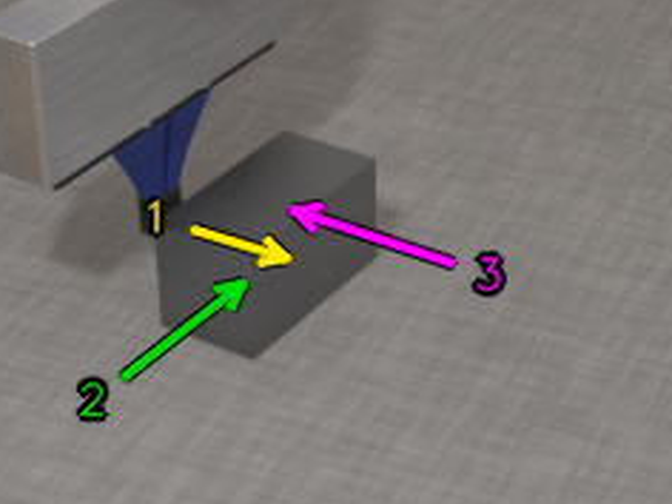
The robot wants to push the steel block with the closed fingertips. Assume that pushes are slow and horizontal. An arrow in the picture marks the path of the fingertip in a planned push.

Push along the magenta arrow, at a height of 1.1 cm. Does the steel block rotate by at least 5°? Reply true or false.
true
